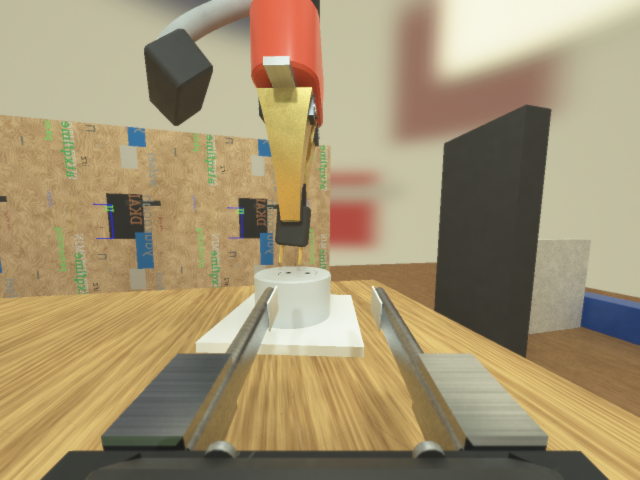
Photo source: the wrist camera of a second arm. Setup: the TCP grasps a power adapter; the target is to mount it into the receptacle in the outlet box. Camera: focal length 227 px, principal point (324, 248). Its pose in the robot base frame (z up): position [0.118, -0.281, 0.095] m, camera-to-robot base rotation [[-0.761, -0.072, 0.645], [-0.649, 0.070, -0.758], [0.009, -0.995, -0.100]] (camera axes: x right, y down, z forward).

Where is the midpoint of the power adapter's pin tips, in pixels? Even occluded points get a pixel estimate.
(290, 263)

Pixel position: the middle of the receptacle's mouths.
(297, 272)

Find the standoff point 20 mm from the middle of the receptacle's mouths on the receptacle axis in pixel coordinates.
(297, 252)

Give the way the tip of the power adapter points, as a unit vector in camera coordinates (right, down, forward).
[-0.10, 0.99, 0.10]

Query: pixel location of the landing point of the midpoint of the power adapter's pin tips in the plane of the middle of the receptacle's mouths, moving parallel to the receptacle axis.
(290, 272)

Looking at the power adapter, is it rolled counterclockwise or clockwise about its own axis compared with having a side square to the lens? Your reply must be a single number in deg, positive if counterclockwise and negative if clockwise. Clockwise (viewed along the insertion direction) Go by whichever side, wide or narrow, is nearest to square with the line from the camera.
-13

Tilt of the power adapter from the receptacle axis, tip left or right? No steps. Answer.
Left

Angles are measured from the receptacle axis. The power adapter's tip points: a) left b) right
a

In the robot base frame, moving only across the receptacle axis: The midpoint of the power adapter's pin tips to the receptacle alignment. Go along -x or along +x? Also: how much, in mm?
-x, 6.1 mm

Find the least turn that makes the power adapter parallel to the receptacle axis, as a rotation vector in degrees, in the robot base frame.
[-3, 4, 0]

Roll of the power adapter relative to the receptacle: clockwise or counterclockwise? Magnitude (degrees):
Clockwise, 3°

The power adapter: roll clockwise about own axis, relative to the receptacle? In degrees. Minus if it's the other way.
3

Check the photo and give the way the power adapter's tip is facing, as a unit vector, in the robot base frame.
[0.07, 0.05, -1.00]

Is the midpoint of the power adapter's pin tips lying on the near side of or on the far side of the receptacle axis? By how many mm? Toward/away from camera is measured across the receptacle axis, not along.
Hard to tell from this view: somewhere between 10.0 mm to the near side and 10.0 mm to the far side. A closer look or another angle would help.

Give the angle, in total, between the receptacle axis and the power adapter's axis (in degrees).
5°
